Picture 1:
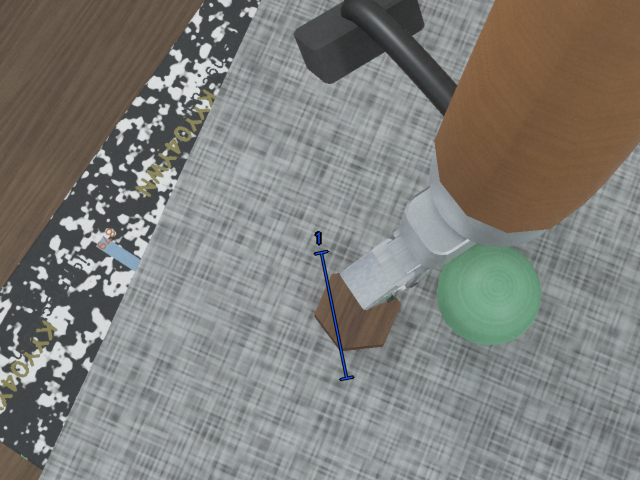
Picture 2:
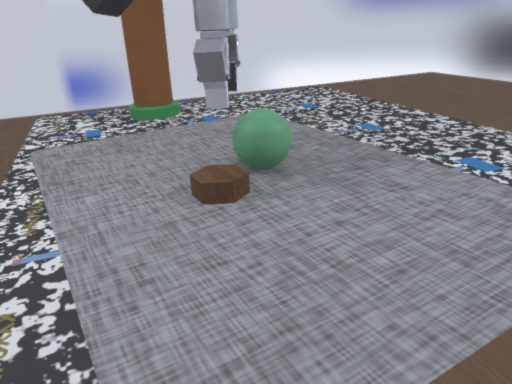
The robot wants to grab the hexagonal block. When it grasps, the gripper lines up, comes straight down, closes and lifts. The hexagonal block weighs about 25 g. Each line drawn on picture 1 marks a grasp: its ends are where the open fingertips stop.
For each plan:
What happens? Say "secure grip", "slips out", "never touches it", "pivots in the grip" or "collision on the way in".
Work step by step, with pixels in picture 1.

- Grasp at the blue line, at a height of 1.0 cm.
Open fingertips: [321, 252] and [346, 378]
Way in: clear.
The fingers overlap it by 1.1 cm from their tips.
Width at the pads: 4.8 cm
Once gripped, the pads press on it head-on.
Weight: about 25 g
Center of mass: [357, 310], 1.5 cm horizontally from the middle of where it's gripped
The pads can hold that.
Answer: secure grip
